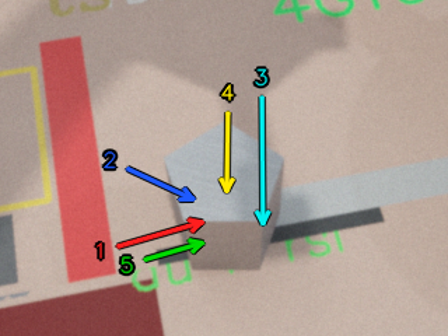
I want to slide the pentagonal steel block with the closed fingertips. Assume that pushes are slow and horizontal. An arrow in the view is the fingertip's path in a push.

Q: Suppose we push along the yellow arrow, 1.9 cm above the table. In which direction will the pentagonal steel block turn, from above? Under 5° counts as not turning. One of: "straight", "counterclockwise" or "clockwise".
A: straight
